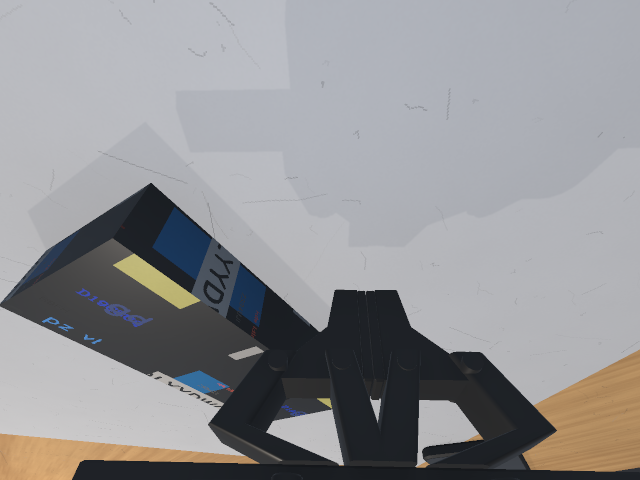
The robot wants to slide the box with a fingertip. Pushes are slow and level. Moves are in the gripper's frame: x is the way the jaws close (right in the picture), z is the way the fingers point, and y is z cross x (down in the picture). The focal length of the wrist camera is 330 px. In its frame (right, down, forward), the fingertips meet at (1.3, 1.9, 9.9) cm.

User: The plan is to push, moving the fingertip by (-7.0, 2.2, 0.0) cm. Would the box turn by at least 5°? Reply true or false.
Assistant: true

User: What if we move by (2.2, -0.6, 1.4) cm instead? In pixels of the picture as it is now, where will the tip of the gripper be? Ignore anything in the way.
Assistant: (434, 255)

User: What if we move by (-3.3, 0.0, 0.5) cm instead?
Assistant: (257, 289)
